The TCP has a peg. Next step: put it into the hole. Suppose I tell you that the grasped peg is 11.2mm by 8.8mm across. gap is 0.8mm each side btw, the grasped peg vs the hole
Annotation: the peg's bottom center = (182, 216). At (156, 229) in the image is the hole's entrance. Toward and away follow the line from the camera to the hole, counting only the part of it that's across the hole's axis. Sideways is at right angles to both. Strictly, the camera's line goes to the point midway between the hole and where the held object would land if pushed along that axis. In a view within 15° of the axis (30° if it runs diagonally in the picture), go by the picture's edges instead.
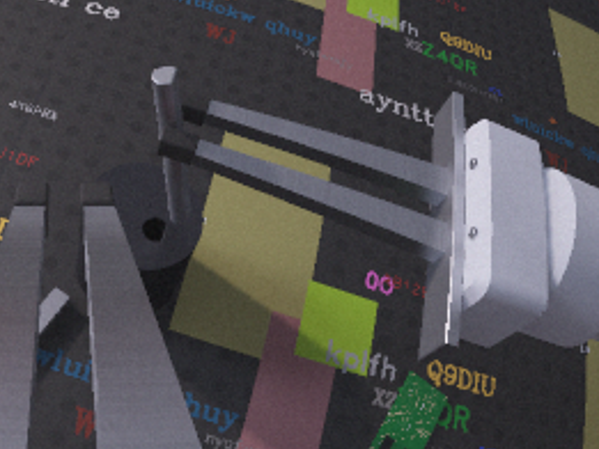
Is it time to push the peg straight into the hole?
No. Tilt the peg's top 17° right and 7° towards the camera, pivoting on its bottom. Move the peg 9.3 mm left and 4.5 mm towards the camera. Then guide it straight in.
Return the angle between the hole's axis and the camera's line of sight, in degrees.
29°
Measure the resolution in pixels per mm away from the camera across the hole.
1.8
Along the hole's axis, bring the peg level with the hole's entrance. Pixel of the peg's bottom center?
(177, 228)
